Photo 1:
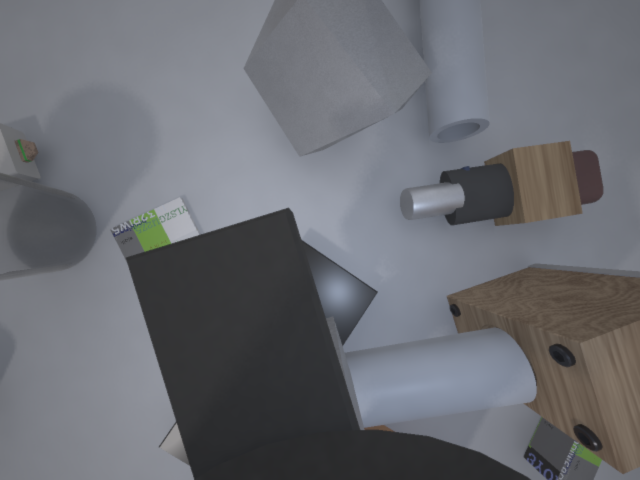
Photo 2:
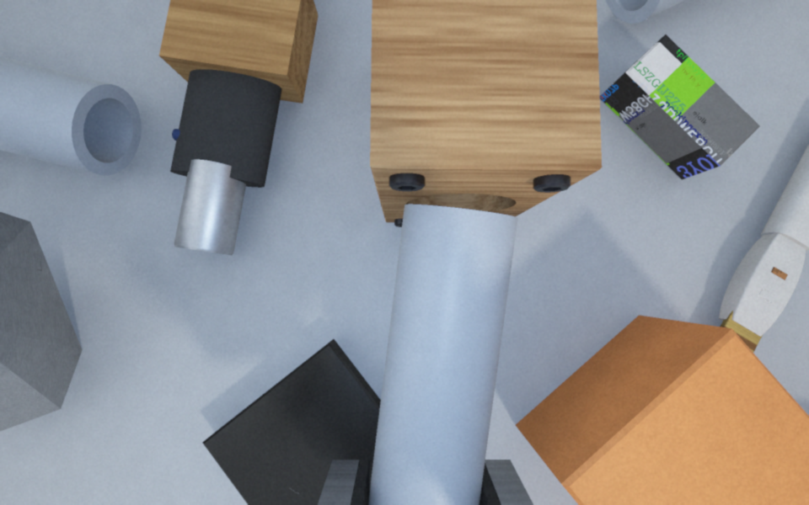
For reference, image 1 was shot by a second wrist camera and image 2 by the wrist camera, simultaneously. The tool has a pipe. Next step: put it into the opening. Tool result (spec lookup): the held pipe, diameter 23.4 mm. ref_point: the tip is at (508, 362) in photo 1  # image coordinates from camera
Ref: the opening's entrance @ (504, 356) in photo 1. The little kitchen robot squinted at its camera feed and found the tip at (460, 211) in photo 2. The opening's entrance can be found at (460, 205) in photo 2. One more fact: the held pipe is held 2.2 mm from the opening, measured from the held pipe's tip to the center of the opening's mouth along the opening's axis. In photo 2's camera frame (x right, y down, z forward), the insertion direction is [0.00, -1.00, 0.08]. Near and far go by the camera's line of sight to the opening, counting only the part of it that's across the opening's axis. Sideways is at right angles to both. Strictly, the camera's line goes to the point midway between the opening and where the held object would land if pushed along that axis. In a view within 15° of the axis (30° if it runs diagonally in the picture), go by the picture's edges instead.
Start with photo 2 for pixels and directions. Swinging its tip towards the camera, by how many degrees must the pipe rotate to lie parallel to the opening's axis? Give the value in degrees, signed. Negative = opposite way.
-6
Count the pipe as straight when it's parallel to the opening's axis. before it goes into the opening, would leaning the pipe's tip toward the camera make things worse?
yes
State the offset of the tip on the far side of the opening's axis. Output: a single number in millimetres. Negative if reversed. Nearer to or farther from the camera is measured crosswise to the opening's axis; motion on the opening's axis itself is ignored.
-4
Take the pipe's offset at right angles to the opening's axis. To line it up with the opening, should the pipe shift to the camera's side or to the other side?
the other side
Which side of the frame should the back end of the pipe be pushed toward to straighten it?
Right
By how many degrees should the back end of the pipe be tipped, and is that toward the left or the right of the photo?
8°, toward the right.
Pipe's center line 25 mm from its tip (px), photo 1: (436, 374)
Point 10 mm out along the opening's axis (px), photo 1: (480, 366)
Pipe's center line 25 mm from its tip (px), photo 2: (445, 329)
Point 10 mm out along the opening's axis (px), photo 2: (460, 250)
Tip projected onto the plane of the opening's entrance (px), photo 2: (460, 201)
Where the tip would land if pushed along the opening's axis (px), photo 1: (513, 360)
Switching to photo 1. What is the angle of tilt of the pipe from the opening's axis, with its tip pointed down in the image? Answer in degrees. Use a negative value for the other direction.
10
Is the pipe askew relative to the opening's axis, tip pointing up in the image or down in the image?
Down
